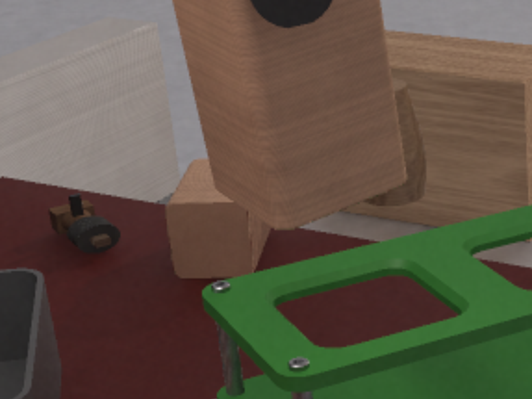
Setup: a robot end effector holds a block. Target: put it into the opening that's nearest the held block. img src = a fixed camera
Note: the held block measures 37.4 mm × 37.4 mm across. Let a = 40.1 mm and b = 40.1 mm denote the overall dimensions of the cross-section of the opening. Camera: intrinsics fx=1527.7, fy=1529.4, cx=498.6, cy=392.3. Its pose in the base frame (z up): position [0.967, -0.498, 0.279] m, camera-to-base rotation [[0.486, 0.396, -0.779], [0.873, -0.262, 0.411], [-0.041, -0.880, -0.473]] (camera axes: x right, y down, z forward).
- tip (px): [310, 184]
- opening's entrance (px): [365, 300]
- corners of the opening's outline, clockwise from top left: [264, 292], [401, 257], [470, 309], [325, 348]
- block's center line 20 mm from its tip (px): [296, 108]
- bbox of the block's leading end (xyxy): [211, 139, 412, 234]
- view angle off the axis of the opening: 66°
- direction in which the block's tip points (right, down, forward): [0.10, 0.83, 0.55]
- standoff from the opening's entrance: 34.5 mm
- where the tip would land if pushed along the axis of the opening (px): [324, 311]

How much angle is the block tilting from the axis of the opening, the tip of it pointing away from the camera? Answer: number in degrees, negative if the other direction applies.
5

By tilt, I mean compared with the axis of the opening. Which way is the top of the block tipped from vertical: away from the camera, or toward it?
toward

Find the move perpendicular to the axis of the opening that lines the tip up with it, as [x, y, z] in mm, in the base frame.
[0.0, 11.7, 0.0]

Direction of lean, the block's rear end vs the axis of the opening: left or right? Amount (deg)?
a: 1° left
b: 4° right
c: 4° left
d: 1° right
c

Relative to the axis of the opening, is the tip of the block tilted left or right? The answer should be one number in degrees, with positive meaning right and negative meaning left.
4

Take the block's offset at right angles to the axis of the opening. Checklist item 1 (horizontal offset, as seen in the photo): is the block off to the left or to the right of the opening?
Left

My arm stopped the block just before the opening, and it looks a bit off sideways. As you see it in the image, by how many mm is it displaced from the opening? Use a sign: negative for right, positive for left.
+10.9 mm

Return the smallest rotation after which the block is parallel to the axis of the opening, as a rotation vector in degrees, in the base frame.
[-6, -3, 0]

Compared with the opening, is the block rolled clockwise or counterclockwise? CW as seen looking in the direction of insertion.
counterclockwise

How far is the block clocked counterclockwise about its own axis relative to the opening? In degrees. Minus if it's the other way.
6

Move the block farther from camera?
Yes

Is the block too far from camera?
No

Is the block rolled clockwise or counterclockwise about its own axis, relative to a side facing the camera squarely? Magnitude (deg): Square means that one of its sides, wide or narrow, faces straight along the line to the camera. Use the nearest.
25° counterclockwise
